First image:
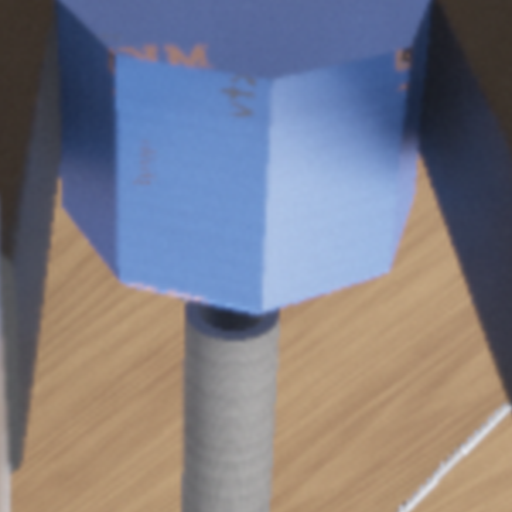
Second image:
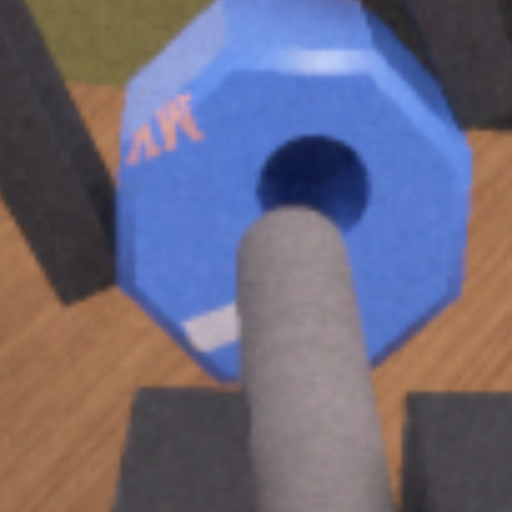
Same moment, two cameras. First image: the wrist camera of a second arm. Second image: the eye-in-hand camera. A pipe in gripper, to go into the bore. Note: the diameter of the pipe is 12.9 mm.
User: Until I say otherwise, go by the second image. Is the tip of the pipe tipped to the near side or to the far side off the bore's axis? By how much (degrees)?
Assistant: 0.0 degrees

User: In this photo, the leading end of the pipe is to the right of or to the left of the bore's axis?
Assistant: Left

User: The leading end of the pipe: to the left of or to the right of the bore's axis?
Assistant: Left

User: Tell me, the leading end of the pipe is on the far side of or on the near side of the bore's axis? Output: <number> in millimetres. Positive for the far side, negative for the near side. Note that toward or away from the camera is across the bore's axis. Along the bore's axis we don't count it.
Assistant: 3.5

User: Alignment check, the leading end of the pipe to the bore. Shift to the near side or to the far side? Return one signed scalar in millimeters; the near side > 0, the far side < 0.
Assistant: 3.5
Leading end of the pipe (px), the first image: (232, 310)
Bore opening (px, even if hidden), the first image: (271, 230)
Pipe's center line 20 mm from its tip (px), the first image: (228, 425)
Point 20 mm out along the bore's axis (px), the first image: (265, 353)
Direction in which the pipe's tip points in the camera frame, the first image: [0.00, -0.89, -0.45]
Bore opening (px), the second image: (313, 190)
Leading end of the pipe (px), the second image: (291, 261)
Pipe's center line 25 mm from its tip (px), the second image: (300, 340)
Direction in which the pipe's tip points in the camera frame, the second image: [-0.02, -0.43, 0.90]
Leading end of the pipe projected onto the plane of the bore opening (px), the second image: (287, 222)
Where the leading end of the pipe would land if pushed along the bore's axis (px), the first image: (235, 219)
